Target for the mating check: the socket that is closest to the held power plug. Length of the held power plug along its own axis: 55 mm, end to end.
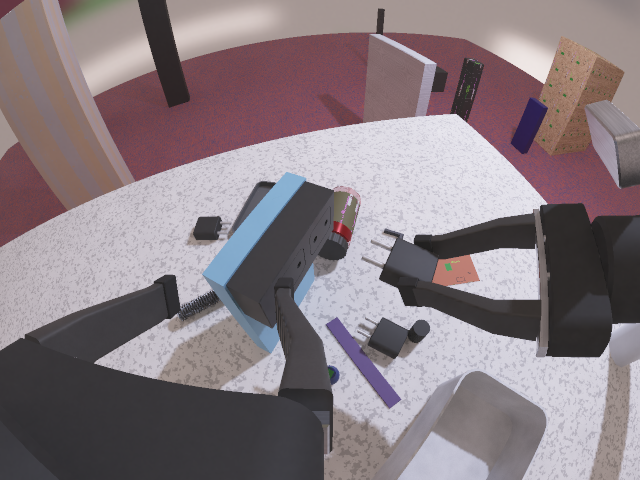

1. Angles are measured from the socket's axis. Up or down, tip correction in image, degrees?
Down 2°

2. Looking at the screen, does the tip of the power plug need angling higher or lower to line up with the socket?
Lower
